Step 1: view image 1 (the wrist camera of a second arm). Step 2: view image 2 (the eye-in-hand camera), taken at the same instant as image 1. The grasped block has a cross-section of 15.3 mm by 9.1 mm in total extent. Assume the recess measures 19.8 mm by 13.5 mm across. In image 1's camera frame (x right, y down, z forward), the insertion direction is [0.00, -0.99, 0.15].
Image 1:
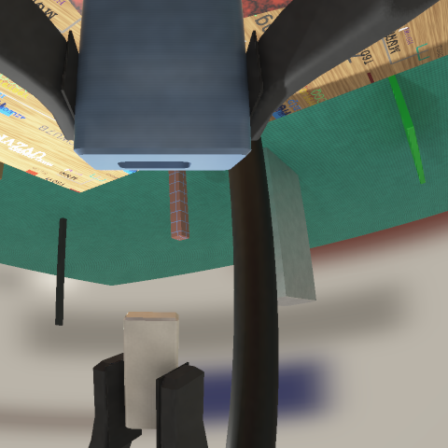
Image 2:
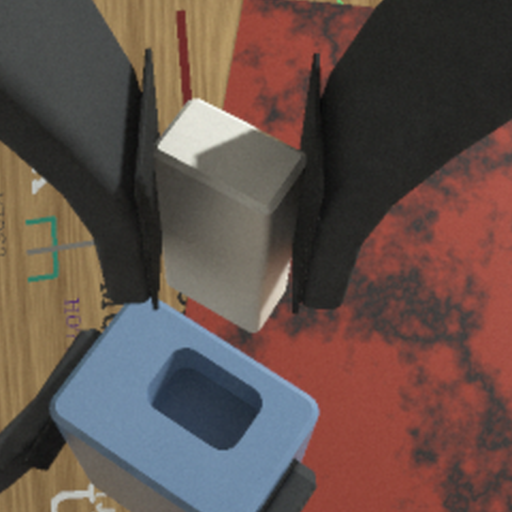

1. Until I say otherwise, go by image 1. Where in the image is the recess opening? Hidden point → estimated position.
(154, 165)

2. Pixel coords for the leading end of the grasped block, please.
(151, 314)

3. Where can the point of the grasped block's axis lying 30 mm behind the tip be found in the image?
(152, 408)

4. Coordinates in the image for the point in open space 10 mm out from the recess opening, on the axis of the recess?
(154, 201)

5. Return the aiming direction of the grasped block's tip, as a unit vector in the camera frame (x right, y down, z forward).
[0.00, -0.99, 0.15]

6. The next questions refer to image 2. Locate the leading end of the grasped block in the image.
(225, 285)

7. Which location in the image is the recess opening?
(204, 398)

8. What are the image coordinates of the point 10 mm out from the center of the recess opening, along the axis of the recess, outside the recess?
(203, 380)

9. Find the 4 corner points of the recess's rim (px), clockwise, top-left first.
(181, 341), (269, 398), (228, 457), (138, 398)

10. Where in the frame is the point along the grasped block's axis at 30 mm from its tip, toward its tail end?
(228, 176)

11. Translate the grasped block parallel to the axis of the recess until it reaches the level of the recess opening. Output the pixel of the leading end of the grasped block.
(223, 380)

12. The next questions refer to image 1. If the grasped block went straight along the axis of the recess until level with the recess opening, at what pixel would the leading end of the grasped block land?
(151, 167)

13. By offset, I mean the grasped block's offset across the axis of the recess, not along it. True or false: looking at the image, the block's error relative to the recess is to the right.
False

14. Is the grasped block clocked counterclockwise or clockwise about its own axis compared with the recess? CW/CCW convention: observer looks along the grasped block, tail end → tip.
Counterclockwise

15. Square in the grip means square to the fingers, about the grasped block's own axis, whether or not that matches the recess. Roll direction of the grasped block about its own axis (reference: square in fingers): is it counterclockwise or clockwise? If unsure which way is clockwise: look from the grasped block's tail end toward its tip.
Clockwise

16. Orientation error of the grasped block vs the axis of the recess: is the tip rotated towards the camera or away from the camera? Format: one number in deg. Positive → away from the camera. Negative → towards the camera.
0

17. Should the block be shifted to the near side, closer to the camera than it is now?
Yes

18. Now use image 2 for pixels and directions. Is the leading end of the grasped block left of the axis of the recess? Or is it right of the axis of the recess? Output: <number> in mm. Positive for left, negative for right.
-3.5

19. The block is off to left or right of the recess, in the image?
Right
